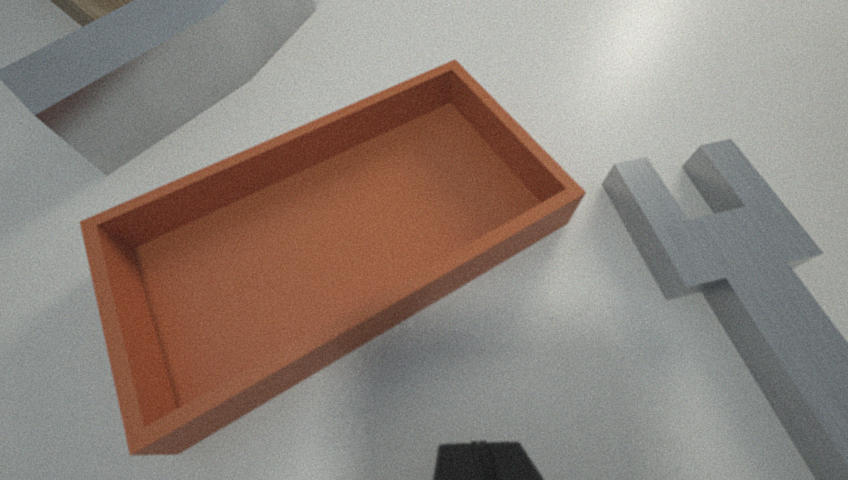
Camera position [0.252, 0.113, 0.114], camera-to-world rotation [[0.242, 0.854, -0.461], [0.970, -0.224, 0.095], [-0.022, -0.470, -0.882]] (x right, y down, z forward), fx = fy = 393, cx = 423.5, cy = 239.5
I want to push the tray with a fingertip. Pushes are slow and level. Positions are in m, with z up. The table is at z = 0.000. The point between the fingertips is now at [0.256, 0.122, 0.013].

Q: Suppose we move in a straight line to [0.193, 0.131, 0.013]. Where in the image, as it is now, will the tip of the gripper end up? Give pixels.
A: [444, 214]

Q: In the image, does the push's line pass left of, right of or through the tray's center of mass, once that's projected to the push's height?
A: Right of it

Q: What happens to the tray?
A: It slides, and turns counterclockwise by about 20° (seen from above).

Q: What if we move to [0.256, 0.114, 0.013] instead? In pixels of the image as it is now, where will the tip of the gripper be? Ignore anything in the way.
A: [442, 464]

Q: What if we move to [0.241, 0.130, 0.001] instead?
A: [486, 387]
